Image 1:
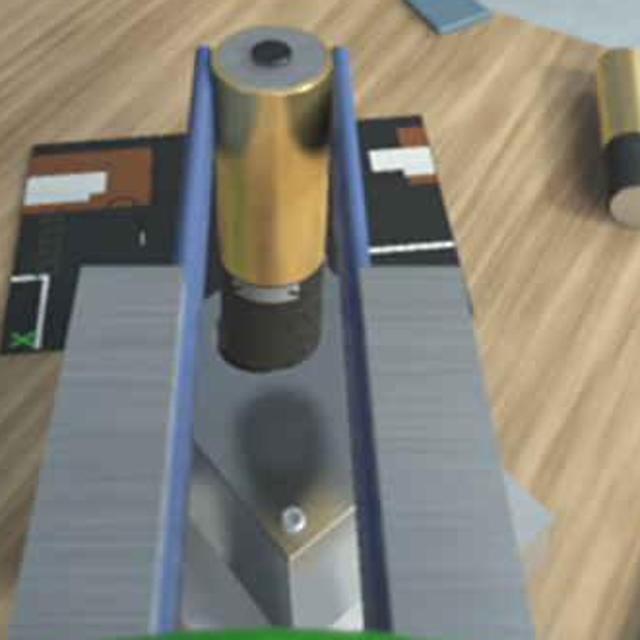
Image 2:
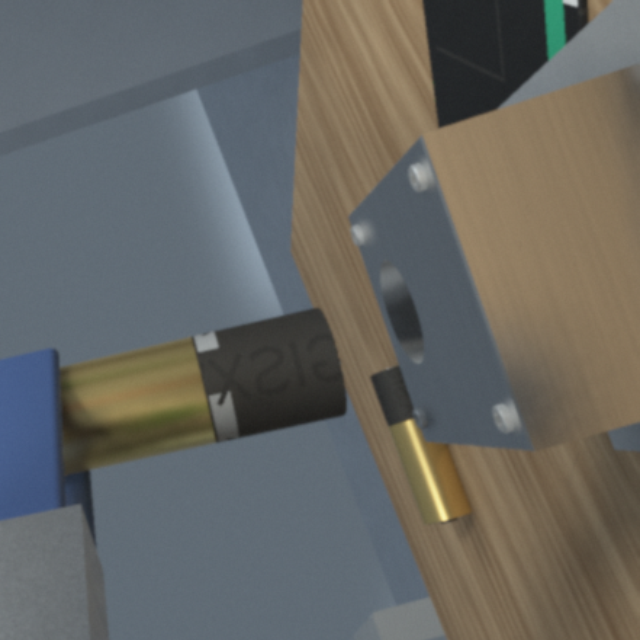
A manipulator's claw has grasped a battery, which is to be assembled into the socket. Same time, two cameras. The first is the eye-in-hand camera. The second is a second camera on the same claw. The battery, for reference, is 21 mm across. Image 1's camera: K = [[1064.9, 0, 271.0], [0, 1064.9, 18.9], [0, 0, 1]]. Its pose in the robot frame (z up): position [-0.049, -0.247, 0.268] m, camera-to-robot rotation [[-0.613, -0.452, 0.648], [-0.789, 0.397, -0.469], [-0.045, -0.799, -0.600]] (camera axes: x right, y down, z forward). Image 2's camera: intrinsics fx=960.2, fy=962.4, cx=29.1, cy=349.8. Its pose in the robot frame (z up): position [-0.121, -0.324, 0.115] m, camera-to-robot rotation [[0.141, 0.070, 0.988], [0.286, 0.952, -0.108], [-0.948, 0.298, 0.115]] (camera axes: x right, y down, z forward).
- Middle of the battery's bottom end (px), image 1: [271, 331]
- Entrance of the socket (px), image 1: [260, 332]
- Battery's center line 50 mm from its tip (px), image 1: [271, 146]
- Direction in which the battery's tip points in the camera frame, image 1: [0.00, 0.84, 0.55]
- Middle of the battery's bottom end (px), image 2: [332, 361]
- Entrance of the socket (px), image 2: [401, 312]
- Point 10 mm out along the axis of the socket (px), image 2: [351, 327]
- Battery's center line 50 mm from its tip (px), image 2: [75, 418]
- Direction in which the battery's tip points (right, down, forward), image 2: [0.96, -0.23, -0.15]
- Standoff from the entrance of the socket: 18.0 mm
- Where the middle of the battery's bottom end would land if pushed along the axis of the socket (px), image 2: [426, 332]
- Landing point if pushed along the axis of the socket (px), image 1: [275, 382]

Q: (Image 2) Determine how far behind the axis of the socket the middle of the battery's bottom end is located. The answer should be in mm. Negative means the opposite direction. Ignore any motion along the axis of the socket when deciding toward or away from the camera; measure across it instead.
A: -12.5

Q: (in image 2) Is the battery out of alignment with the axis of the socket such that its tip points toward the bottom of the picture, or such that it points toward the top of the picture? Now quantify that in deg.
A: Down, 4°

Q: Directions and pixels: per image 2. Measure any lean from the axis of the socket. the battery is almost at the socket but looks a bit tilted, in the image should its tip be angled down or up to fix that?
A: its tip should be angled up.

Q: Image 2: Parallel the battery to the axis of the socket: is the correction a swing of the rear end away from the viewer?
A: No

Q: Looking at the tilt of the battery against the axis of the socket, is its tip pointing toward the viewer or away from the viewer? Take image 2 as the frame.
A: Toward
